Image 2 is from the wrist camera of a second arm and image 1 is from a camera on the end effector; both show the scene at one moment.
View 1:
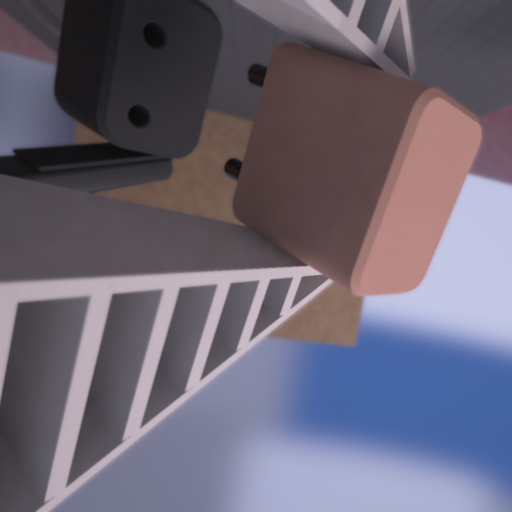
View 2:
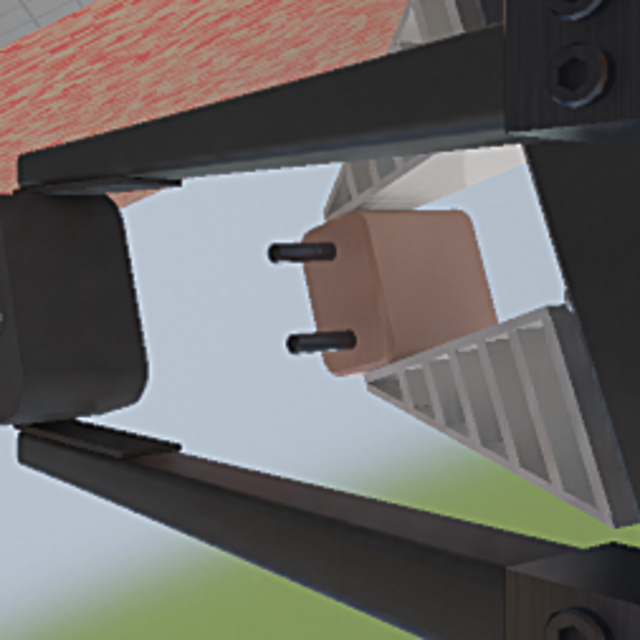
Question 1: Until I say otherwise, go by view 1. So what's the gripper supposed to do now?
It's lined up and straight, so push it straight in.
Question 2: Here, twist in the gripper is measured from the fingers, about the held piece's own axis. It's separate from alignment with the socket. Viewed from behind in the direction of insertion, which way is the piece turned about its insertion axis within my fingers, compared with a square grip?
Anticlockwise
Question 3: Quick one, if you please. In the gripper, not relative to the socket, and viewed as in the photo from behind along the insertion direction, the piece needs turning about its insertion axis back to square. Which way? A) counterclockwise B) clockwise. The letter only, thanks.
B
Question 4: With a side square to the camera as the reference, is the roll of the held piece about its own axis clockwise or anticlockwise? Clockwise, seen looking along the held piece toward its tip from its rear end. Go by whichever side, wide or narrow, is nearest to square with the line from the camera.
Anticlockwise
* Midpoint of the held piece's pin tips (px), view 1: (243, 122)
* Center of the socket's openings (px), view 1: (147, 76)
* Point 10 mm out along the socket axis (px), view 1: (169, 87)
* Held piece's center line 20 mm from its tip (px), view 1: (308, 153)
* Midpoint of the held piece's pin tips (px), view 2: (281, 298)
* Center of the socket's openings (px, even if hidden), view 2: (117, 308)
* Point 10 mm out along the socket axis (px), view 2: (163, 305)
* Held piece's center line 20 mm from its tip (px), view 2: (356, 294)
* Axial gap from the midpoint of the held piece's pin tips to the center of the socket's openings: 38 mm
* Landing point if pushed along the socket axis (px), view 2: (117, 307)
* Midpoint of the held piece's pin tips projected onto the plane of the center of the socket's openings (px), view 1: (147, 76)
